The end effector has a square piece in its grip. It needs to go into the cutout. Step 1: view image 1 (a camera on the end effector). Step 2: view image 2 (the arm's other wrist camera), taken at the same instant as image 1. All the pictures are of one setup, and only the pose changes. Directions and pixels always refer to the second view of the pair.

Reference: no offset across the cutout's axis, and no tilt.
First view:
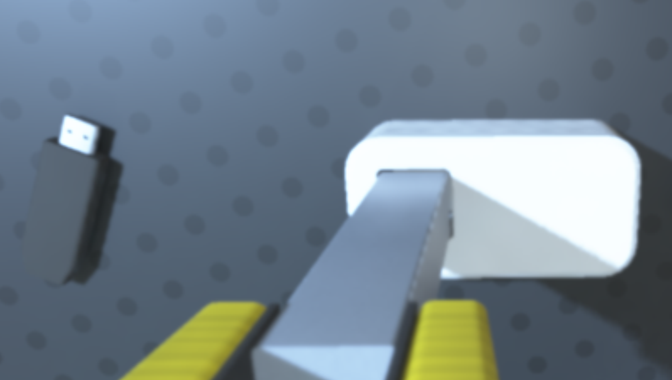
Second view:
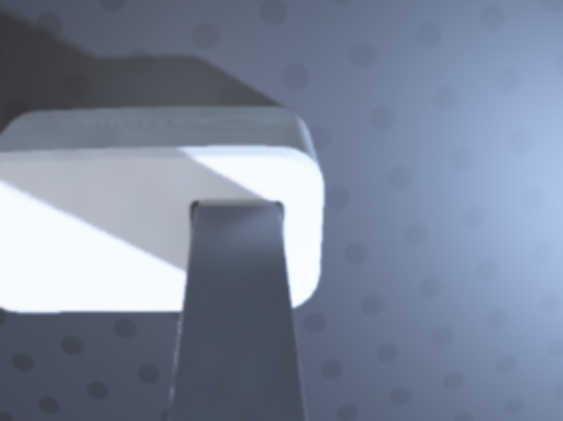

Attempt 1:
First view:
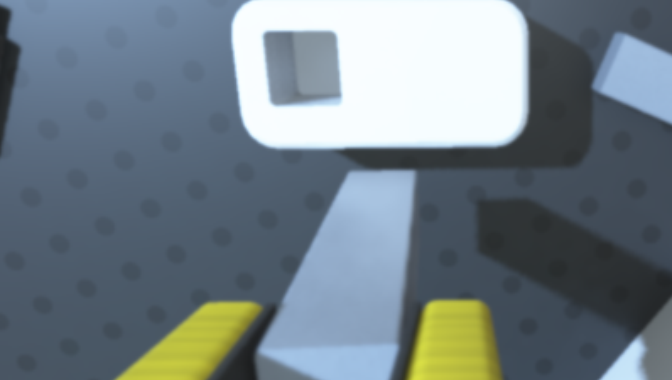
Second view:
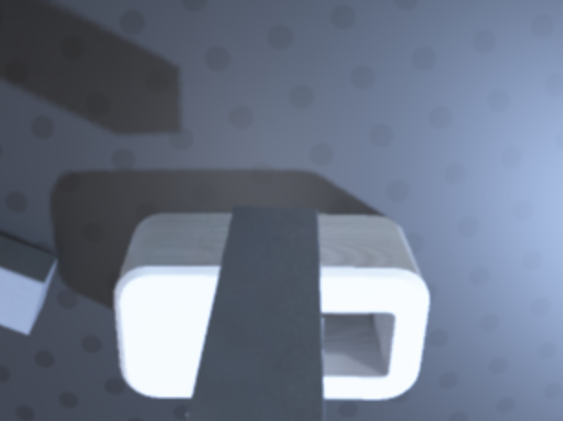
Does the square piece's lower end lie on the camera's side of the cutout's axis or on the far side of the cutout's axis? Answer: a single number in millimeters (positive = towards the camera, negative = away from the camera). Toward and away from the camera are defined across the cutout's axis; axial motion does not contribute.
29

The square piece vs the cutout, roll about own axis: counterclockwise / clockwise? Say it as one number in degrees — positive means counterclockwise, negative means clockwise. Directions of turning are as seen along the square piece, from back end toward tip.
0

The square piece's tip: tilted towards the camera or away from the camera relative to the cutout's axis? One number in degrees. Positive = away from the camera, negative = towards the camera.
1

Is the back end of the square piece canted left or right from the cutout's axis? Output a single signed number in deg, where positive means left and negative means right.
3

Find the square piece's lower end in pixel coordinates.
(274, 245)

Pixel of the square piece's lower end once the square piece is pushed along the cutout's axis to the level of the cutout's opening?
(273, 221)

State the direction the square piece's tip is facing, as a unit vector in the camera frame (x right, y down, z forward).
[0.08, -0.53, 0.84]

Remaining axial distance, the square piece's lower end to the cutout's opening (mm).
11 mm

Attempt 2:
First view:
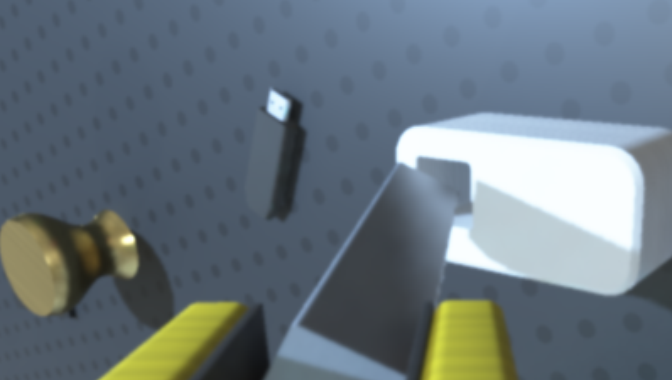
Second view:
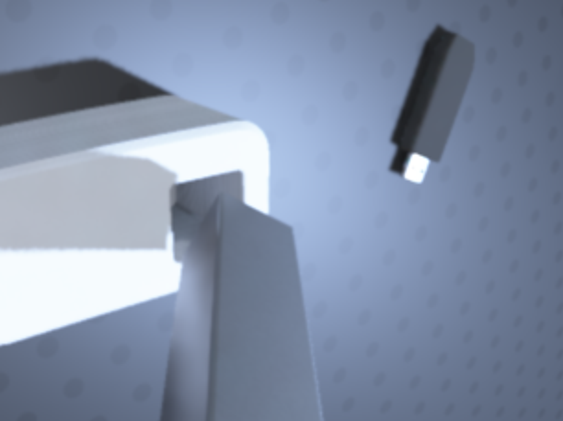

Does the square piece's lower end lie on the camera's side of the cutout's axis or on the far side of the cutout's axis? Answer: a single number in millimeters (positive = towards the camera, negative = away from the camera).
2

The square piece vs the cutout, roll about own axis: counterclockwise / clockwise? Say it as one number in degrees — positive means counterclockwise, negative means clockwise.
-29

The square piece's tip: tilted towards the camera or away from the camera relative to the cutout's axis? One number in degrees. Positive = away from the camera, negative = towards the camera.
27

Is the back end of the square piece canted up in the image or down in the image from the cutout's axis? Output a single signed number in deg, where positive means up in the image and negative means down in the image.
-21

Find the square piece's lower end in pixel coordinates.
(237, 243)

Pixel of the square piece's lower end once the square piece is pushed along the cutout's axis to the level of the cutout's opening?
(198, 220)

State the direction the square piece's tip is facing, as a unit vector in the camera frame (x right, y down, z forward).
[0.00, -0.54, 0.84]

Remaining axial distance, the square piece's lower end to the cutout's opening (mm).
12 mm

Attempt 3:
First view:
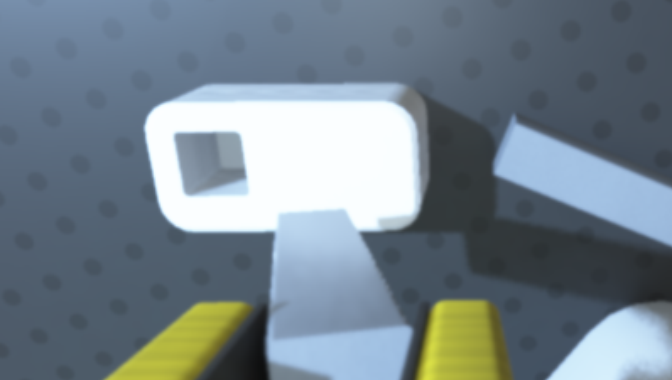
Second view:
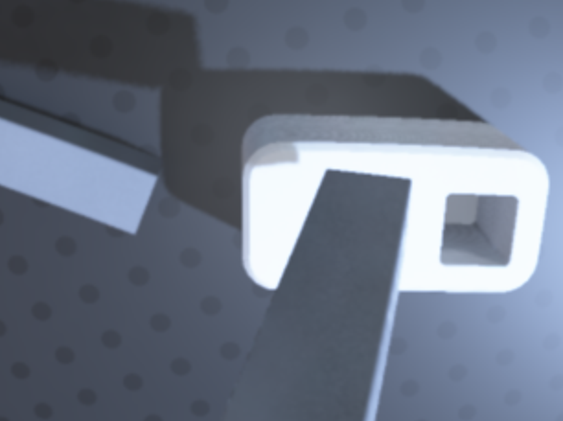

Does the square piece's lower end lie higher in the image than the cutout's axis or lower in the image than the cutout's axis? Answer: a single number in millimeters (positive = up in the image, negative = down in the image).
11

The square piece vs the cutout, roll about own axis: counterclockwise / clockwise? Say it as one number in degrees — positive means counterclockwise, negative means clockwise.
0

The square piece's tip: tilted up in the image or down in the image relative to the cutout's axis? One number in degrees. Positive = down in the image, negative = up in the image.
-9

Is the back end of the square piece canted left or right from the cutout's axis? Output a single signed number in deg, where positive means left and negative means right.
15

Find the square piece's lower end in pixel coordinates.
(365, 212)

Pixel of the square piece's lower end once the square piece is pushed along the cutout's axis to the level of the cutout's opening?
(347, 174)

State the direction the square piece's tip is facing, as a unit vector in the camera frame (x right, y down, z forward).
[0.26, -0.60, 0.76]

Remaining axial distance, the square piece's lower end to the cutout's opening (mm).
22 mm

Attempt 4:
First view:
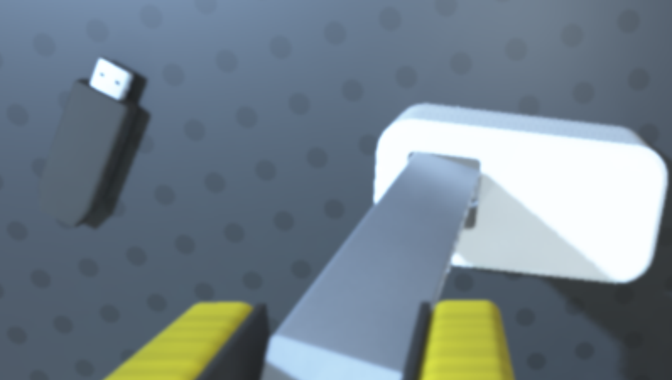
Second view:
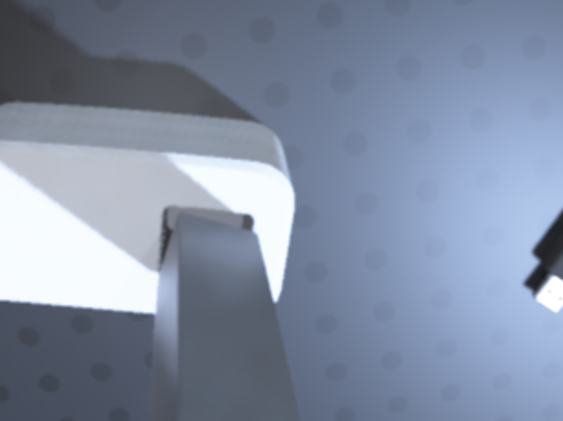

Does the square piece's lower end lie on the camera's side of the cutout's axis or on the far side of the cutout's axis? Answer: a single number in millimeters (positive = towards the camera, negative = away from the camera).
0

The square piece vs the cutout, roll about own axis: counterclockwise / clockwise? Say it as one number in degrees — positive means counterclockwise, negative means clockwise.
-11

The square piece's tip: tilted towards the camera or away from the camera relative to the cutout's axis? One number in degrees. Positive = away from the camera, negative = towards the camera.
2

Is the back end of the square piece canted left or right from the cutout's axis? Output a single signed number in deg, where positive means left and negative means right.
-3

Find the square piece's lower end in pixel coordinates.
(207, 259)

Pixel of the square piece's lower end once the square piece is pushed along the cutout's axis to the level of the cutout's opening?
(207, 253)

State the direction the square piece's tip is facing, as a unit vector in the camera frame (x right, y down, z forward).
[-0.06, -0.50, 0.86]

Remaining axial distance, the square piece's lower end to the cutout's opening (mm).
2 mm
